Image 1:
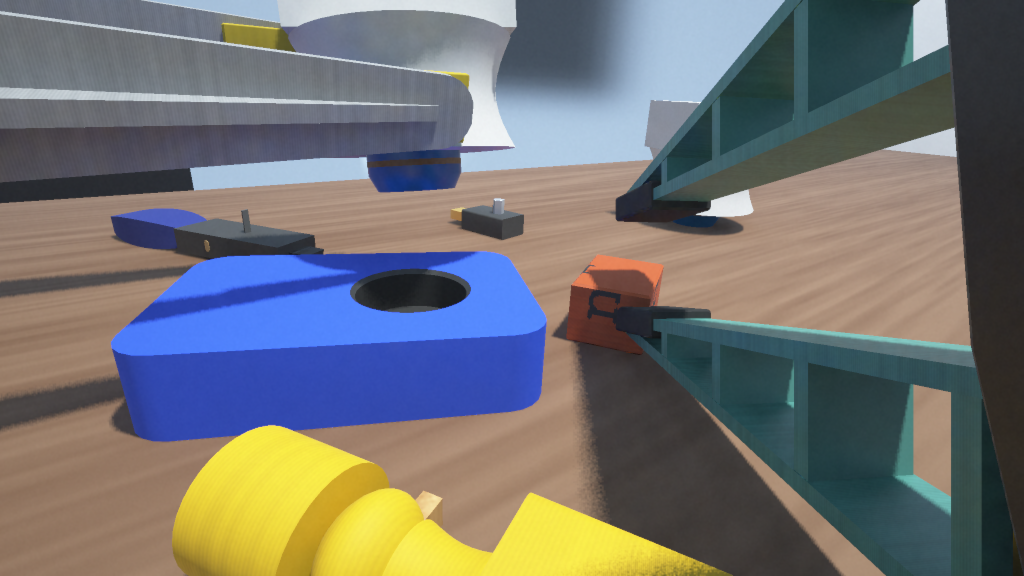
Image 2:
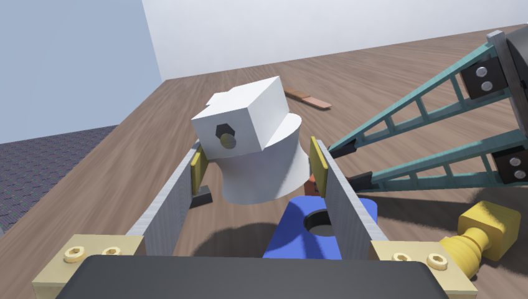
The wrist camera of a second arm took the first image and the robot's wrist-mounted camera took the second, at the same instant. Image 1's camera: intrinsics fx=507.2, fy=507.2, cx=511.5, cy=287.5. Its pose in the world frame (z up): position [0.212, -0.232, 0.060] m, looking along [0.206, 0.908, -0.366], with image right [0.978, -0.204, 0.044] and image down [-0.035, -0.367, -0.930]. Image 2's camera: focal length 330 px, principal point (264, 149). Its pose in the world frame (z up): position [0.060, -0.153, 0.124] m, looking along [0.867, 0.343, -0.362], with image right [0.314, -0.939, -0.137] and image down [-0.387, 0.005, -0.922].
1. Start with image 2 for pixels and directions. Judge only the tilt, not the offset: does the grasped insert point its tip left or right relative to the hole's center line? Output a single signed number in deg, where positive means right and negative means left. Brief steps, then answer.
Tip at (272, 190)
50 mm back along its center line: (244, 109)
If it were straight, that would be at (260, 106)
The difference has a component of 16.2 px left
At about 1.92 px/mm, that's 16.2 / 1.92 = 8.4 mm
Its rear end leans asin(8.4 / 50) = 10° that way, so its tip points right
Answer: 10
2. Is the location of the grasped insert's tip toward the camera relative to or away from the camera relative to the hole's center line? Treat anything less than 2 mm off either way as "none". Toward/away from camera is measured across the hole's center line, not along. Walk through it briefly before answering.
Image 2: tip at (272, 190), hole at (327, 221)
Image 1: tip at (417, 189), hole at (411, 288)
Let g be the gap along the axis, d the offset away from image 2's camera, and s the offset to the right in image 2
s ≈ -28.6 mm
In image 2 it looks 18.3 mm out along the axis: 0.82 g + 0.56 d + 0.05 s = 18.3
In image 1 it looks 2.2 mm across the axis (right is positive): 0.96 d + 0.29 s = 2.2
Solving: g = 16.6 mm, d = 10.9 mm
Answer: away
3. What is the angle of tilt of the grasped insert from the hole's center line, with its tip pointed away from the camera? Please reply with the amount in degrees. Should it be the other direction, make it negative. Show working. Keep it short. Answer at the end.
Tip at (272, 190)
50 mm back along its center line: (244, 109)
If it were straight, that would be at (260, 106)
The difference has a component of 0.4 px toward the camera
At about 0.51 px/mm, that's 0.4 / 0.51 = 0.8 mm
Its rear end leans asin(0.8 / 50) = 1° that way, so its tip points away from the camera
Answer: 1
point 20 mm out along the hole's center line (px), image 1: (409, 200)
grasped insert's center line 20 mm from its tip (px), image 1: (410, 111)
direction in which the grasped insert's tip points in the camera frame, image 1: [0.05, 0.97, 0.23]
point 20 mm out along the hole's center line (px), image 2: (324, 189)
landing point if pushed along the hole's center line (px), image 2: (276, 215)
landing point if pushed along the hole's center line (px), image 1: (418, 248)
